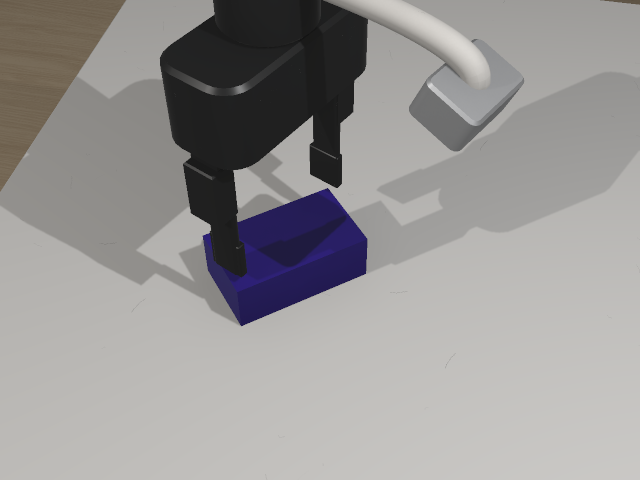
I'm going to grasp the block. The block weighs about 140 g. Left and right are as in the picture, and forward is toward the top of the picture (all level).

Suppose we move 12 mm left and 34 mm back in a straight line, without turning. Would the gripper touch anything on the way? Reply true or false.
false
